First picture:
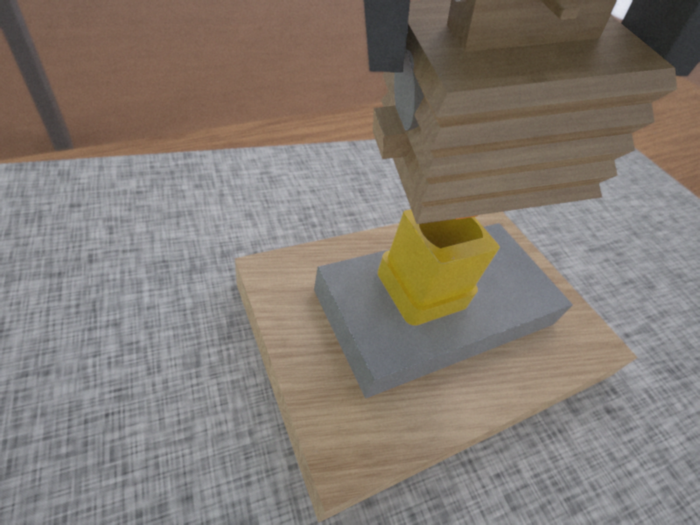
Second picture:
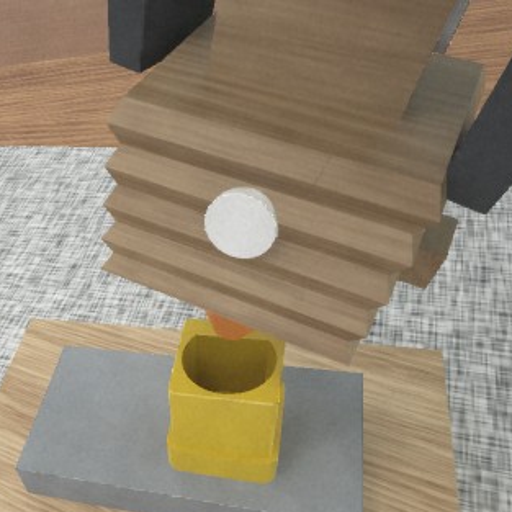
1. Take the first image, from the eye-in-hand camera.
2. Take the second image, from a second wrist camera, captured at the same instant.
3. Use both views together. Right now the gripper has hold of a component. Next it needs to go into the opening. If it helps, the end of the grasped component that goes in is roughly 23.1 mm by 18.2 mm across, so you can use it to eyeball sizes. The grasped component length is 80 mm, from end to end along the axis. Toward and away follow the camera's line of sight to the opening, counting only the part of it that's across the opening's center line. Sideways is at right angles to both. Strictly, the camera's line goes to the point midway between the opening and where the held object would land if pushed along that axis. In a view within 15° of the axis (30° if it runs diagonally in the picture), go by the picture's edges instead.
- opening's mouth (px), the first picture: (451, 228)
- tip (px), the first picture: (463, 212)
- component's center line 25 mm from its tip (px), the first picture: (481, 156)
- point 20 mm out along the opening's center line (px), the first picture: (471, 187)
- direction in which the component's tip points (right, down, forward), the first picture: [0.01, 0.59, 0.81]
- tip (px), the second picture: (230, 326)
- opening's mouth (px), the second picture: (228, 357)
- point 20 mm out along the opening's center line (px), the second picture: (230, 303)
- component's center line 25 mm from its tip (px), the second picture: (254, 250)
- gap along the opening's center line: 10.1 mm
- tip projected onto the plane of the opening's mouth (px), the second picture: (229, 352)
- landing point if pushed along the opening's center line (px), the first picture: (453, 232)

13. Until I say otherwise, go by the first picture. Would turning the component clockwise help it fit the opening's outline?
No.

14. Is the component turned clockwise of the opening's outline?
Yes.

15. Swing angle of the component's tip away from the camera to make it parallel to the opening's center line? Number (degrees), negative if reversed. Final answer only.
-9

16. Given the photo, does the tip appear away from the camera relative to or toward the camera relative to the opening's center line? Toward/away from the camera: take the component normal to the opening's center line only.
toward

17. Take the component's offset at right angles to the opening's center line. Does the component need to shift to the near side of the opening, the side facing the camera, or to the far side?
far

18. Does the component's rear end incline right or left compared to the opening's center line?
left
